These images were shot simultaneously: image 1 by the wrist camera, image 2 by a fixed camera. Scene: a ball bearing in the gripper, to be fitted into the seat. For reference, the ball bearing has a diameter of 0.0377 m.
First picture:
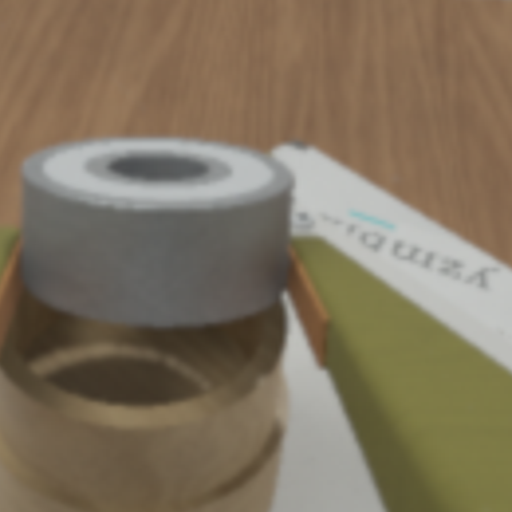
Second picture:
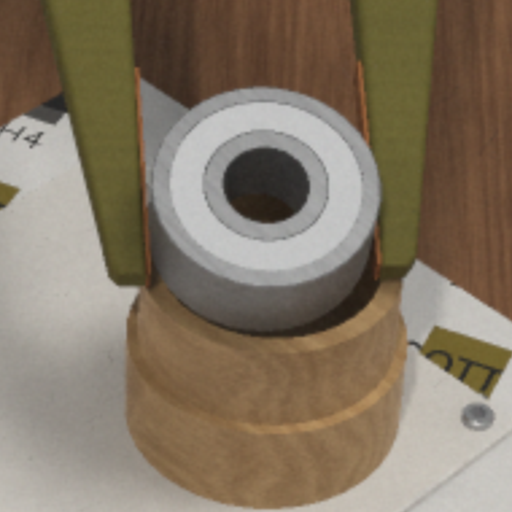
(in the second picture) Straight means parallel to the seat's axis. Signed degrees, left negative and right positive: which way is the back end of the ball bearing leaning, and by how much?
+3°
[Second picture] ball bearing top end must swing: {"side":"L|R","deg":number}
{"side":"L","deg":3}
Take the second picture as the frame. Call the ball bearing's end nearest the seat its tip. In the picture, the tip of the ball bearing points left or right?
left
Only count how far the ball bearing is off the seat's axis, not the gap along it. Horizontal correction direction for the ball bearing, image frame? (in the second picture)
right
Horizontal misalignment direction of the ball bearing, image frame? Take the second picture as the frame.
left
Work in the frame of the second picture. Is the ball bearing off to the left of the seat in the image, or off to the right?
It's off to the left.
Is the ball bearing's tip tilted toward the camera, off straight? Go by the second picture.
No.
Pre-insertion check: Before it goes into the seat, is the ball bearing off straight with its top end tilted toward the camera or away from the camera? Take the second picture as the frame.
Its top end is tilted 20° toward the camera.
